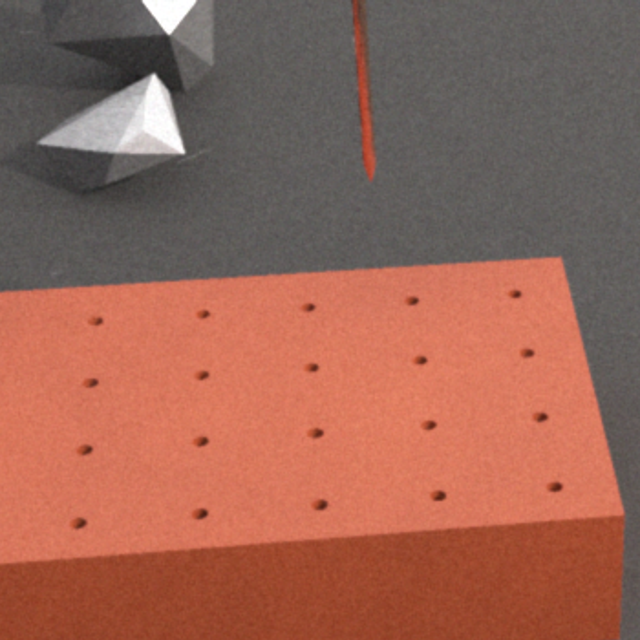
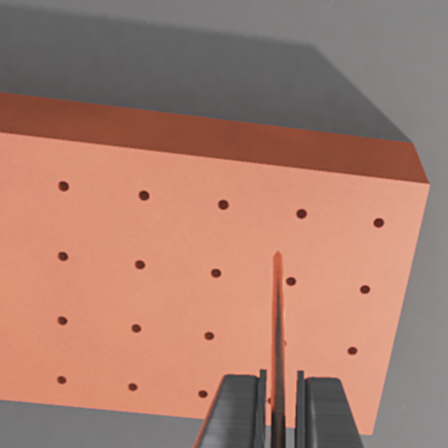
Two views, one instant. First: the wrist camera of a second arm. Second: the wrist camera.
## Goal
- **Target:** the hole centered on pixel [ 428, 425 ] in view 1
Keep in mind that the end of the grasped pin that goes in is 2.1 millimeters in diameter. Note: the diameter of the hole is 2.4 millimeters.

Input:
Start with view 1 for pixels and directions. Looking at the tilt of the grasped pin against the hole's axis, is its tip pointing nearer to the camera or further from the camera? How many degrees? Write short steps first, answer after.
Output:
Tip at (370, 181)
20 mm back along its center line: (362, 60)
If it were straight, that would be at (363, 61)
The difference has a component of 1.6 px further from the camera
At about 3.14 px/mm, that's 1.6 / 3.14 = 0.5 mm
Its tail end leans asin(0.5 / 20) = 1° that way, so its tip points nearer to the camera
Answer: Nearer, 1 degree
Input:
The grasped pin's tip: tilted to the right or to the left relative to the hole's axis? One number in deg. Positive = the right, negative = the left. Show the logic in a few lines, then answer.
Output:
Tip at (370, 181)
20 mm back along its center line: (362, 60)
If it were straight, that would be at (363, 61)
The difference has a component of 1.1 px to the left
At about 6.85 px/mm, that's 1.1 / 6.85 = 0.2 mm
Its tail end leans asin(0.2 / 20) = 1° that way, so its tip points to the right
Answer: 1
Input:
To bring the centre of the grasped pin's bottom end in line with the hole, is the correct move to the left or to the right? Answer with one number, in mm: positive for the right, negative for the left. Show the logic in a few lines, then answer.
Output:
Tip at (370, 181), hole at (428, 425)
Gap along the axis ≈ 21.2 mm
Pushed straight in, it lands at (377, 297)
Its miss has a component of 44.0 px to the left
Scale that way ≈ 6.54 px/mm
Offset = 44.0 / 6.54 = 6.7 mm
Answer: 6.7
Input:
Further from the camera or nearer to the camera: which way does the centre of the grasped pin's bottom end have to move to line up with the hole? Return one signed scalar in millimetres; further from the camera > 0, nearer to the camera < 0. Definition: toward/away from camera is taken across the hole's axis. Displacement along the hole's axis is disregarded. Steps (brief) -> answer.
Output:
View 1: tip at (370, 181), hole at (428, 425)
View 2: tip at (277, 251), hole at (281, 343)
Let g be the gap along the axis, d the offset away from view 1's camera, and s the offset to the right in view 1
s ≈ -6.7 mm
In view 1 it looks 37.6 mm out along the axis: 0.8 g + 0.6 d + 0.01 s = 37.6
In view 2 it looks -17.3 mm out along the axis: 0.56 g - 0.82 d + 0.15 s = -17.3
Solving: g = 21.3 mm, d = 34.4 mm
Answer: -34.4
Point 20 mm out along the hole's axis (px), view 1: (423, 311)
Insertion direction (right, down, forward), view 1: [-0.02, 0.77, 0.64]
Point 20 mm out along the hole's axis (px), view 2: (281, 397)
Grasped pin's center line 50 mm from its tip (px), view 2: (278, 415)
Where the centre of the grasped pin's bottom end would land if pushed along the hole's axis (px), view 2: (277, 203)
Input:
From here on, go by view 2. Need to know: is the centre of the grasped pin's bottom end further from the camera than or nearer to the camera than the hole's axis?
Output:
Nearer
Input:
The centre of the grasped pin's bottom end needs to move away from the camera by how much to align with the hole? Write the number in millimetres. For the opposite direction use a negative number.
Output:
35.1
